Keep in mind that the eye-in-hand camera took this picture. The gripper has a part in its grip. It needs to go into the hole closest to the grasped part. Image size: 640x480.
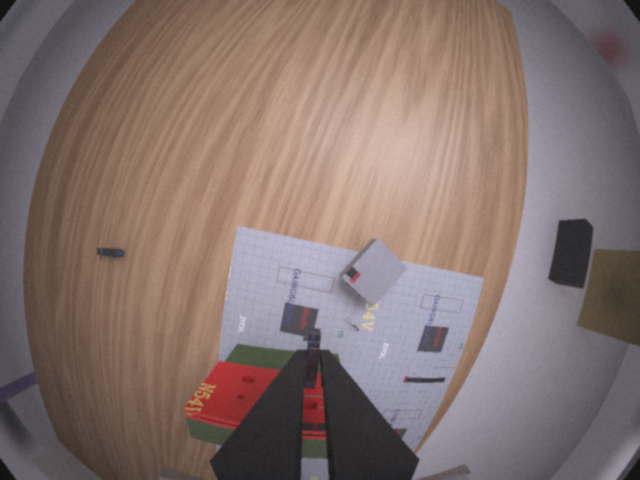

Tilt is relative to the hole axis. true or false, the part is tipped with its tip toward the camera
false
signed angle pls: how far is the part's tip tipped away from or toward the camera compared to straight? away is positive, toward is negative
+10.6°
